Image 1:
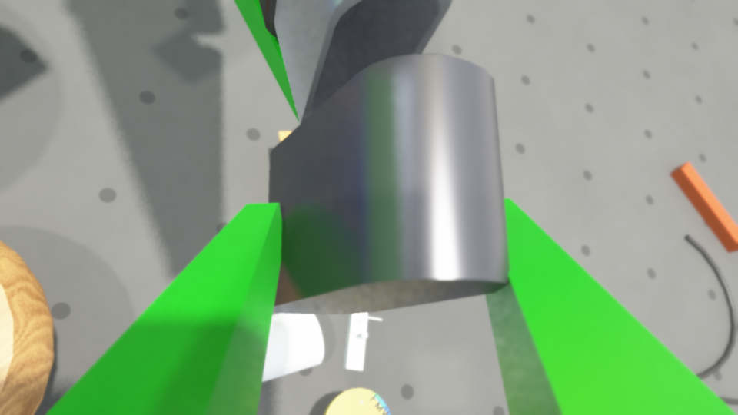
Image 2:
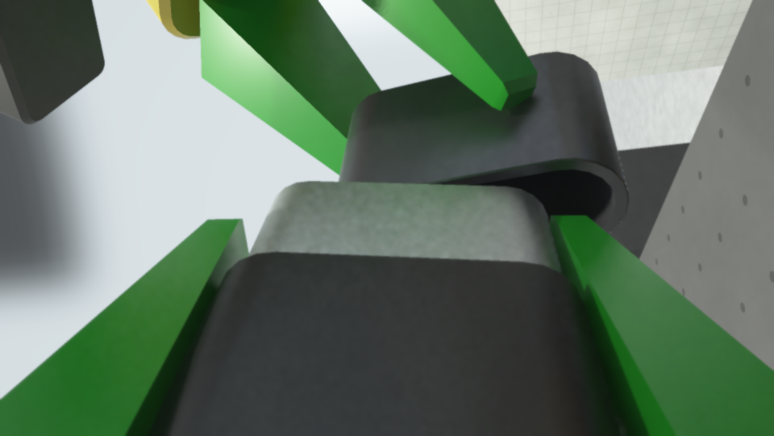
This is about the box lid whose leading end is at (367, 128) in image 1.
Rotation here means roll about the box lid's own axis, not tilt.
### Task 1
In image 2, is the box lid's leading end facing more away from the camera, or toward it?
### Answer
Toward

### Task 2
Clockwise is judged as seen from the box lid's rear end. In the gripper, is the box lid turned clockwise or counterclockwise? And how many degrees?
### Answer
32 degrees clockwise
